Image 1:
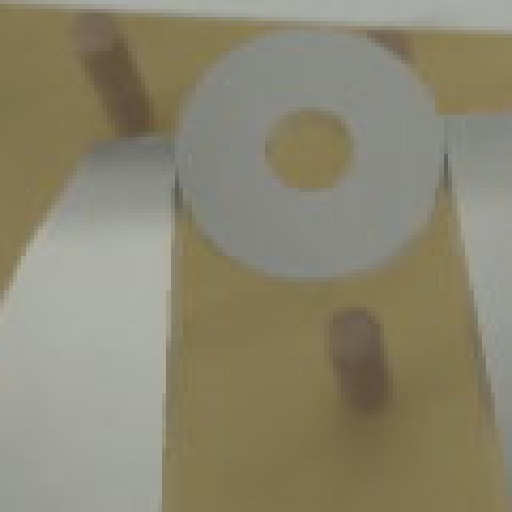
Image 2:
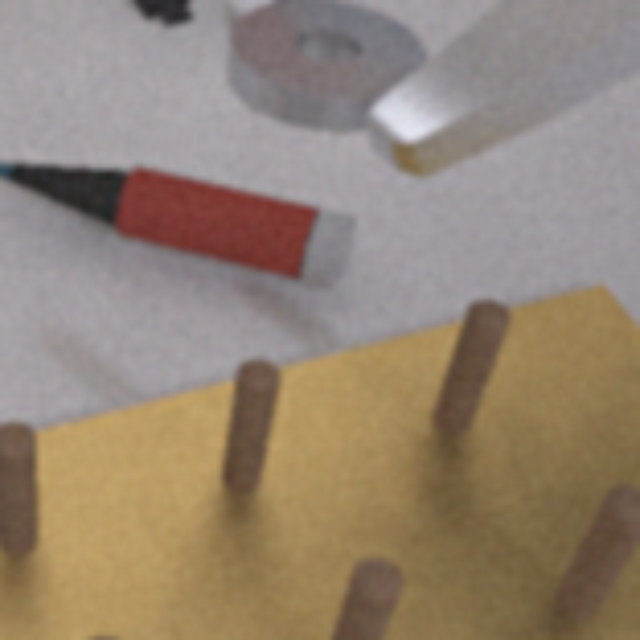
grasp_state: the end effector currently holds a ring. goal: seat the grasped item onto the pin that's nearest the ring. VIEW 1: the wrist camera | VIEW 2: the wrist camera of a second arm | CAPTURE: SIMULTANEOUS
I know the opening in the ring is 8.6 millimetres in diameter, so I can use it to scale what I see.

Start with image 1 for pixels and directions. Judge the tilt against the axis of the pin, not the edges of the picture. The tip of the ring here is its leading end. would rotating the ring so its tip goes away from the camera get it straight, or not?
no

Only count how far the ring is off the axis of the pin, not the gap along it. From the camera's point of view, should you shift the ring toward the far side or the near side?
The far side
